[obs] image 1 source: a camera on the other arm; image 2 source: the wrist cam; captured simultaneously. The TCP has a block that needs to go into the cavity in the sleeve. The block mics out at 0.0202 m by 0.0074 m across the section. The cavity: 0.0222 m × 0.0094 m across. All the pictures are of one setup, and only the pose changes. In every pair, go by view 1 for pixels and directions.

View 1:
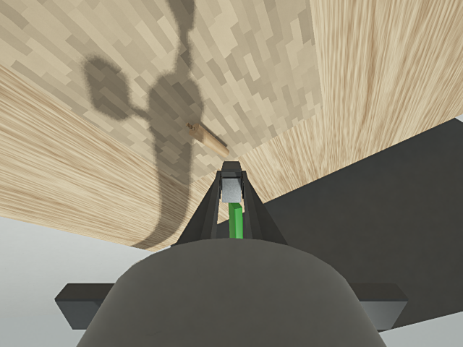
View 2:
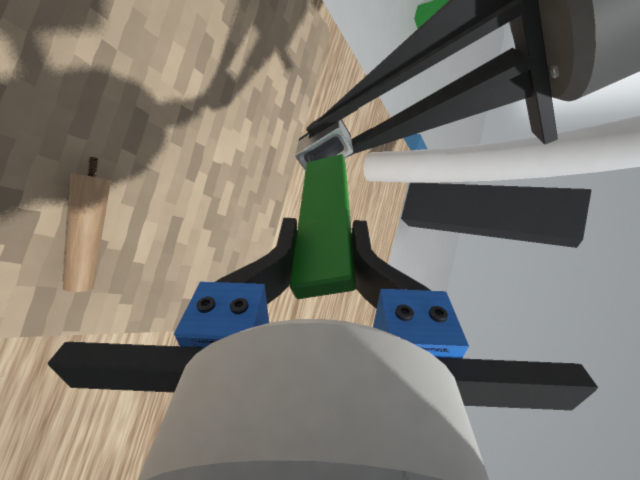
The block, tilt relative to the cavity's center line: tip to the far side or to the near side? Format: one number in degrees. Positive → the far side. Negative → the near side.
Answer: -1.1

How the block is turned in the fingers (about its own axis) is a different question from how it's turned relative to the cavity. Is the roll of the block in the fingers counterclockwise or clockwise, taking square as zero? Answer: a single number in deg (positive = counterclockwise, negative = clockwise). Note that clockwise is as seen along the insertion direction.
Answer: 16.7

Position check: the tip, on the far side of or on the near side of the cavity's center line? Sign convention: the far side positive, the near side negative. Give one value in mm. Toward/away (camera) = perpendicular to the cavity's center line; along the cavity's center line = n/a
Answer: 0
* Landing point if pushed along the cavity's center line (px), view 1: [234, 195]

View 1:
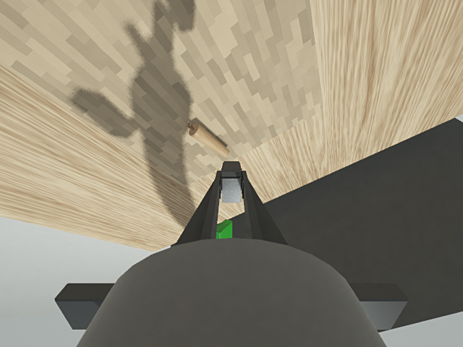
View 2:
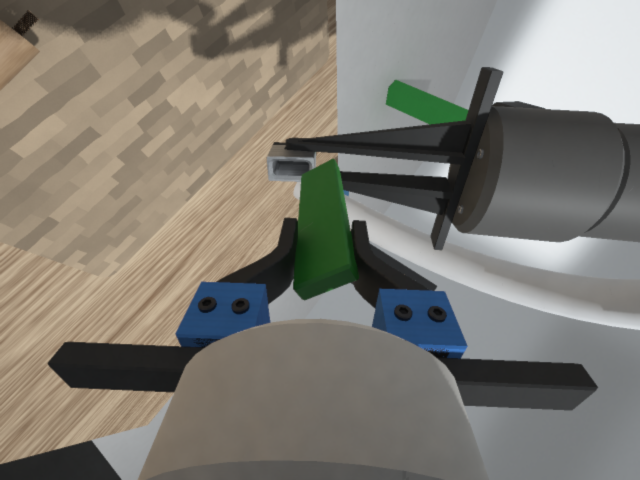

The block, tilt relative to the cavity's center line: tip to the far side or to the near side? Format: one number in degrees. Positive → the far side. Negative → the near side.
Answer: 3.0

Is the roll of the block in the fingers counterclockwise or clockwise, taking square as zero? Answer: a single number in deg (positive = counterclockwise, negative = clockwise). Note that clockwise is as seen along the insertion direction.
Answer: 29.7

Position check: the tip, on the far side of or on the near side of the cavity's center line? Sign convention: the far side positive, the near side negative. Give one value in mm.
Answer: -18
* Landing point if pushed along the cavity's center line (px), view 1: [222, 205]

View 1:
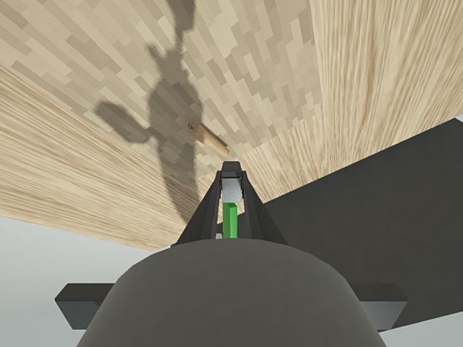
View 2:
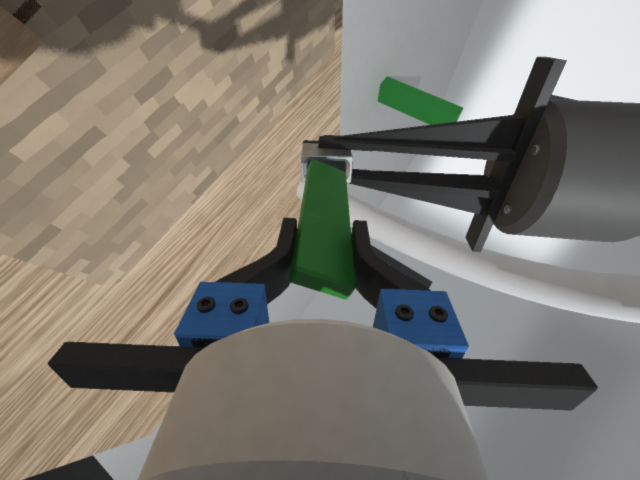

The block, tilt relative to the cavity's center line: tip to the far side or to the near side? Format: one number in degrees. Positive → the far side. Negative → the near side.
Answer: -2.1

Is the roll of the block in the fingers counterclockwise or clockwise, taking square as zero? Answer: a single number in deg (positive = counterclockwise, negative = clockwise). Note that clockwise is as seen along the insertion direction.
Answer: -21.2

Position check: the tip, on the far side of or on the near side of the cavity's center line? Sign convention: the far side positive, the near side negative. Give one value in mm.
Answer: 0
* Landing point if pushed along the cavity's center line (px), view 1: [229, 195]

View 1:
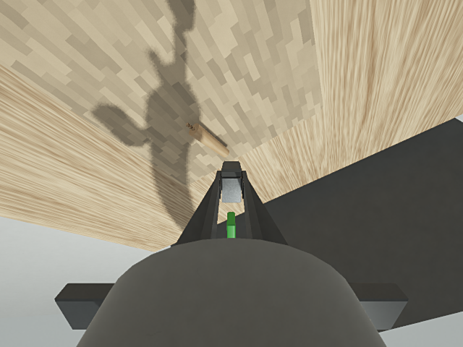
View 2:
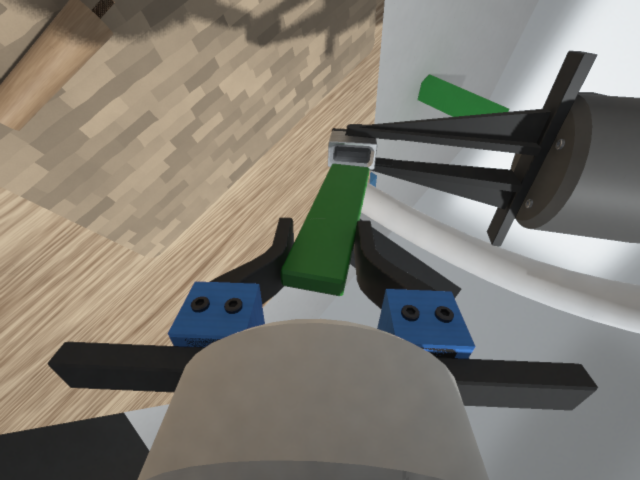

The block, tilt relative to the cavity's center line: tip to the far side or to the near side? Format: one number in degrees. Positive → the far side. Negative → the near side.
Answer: -6.0

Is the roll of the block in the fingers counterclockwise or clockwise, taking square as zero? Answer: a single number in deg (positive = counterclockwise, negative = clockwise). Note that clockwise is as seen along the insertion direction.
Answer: 0.1

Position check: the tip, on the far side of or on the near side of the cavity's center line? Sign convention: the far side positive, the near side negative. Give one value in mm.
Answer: 0
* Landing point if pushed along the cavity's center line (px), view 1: [231, 195]

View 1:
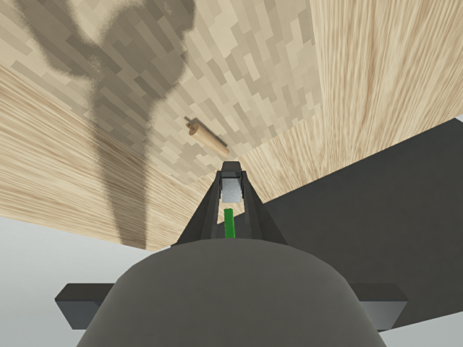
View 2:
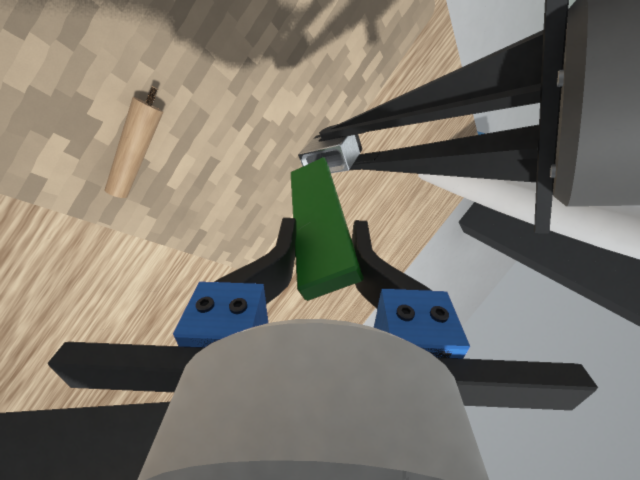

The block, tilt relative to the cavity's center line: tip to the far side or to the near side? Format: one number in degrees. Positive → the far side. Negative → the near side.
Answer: 29.4

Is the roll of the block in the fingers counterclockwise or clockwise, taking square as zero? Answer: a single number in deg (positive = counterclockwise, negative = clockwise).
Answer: 24.0

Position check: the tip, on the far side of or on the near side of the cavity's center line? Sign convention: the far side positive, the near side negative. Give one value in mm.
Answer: 1
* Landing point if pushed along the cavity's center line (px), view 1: [228, 194]
